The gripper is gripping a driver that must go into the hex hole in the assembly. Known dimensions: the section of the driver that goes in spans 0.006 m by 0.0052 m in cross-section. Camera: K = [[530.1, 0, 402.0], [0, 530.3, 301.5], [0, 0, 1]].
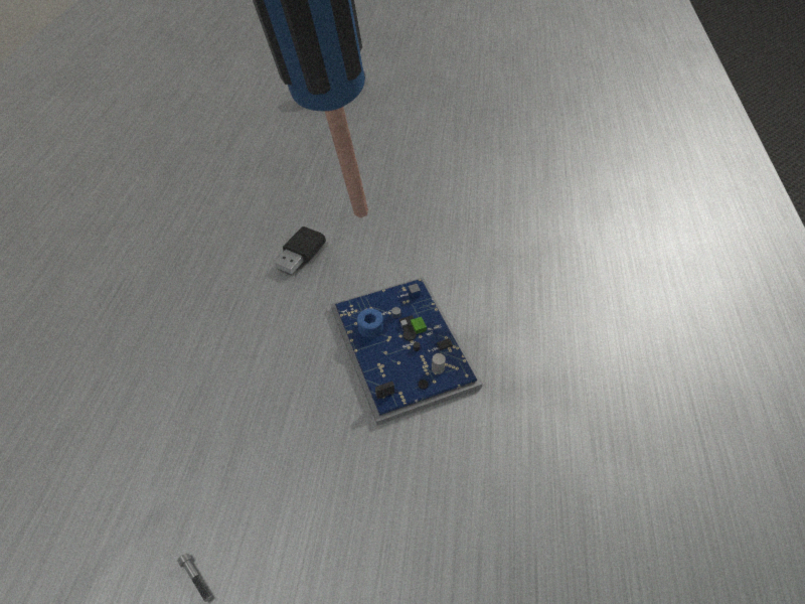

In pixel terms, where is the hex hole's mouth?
[370, 318]

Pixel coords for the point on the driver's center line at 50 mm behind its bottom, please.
[336, 119]

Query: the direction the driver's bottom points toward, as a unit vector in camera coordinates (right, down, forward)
[0.09, 0.43, 0.90]

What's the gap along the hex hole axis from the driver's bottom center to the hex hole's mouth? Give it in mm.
72.9 mm

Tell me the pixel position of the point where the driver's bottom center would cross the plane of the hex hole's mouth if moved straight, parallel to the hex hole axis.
[369, 322]

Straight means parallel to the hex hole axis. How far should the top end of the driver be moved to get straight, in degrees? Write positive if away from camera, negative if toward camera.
+13°

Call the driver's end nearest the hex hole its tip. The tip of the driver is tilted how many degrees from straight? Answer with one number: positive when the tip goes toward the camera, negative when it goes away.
-13°

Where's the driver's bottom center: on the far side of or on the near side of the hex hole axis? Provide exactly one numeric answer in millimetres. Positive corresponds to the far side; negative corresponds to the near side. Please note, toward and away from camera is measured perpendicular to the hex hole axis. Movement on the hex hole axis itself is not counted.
-2.8

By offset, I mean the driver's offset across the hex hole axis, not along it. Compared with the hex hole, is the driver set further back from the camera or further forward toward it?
Further forward

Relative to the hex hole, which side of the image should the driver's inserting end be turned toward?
Left

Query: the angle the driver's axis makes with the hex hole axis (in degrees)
14°
